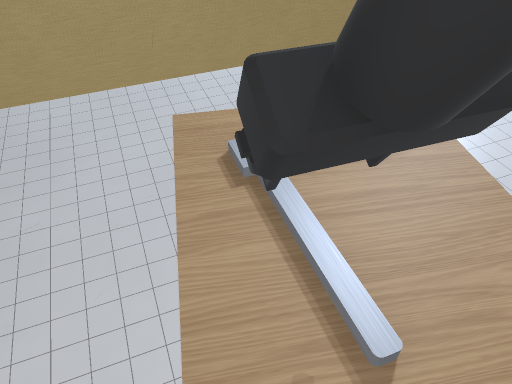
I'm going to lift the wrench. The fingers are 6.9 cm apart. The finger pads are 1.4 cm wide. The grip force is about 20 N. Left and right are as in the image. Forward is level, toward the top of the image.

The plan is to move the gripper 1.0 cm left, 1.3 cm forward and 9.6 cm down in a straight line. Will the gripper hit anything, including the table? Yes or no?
Yes
